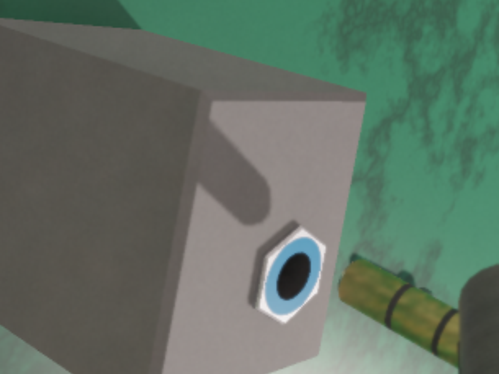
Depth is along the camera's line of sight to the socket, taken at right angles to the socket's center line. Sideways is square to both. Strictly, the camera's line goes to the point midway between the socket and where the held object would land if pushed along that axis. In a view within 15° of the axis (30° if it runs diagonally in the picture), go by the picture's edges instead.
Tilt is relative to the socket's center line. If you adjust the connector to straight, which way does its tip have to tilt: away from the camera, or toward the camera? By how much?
Away from the camera, 5 degrees
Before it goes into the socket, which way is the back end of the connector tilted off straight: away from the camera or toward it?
The back end is tilted 5° away from the camera.
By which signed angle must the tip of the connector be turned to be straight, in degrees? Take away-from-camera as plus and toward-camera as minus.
+5°
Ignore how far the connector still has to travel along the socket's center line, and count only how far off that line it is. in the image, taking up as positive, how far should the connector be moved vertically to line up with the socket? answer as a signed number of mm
-2.8 mm
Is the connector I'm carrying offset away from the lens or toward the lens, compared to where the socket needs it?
It's offset away from the lens.
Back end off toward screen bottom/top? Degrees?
Toward screen bottom, 4°
